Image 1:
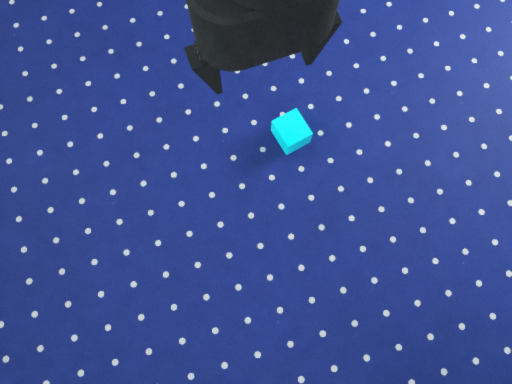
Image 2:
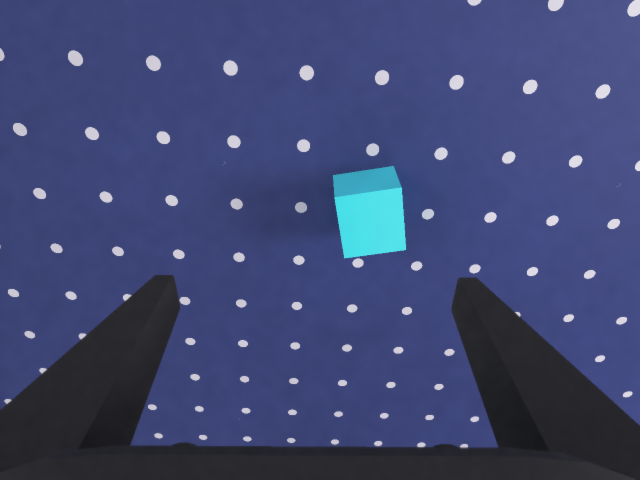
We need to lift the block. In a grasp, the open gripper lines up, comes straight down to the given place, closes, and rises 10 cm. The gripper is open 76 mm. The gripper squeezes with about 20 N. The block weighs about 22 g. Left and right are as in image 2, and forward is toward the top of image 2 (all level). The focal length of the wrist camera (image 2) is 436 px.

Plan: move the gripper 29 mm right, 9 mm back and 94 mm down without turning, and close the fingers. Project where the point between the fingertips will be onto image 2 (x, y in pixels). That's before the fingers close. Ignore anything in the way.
(380, 181)

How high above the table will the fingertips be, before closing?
11 mm

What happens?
It's held firmly, and lifts cleanly.

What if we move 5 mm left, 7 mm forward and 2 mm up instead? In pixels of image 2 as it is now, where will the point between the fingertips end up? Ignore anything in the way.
(298, 274)

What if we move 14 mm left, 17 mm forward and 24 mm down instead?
(269, 199)

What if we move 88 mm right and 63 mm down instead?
(538, 192)

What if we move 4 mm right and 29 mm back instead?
(329, 365)

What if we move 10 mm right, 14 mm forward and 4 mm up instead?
(356, 256)

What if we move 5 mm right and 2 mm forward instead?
(335, 286)

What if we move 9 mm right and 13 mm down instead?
(346, 265)

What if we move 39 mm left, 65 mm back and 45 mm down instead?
(228, 343)
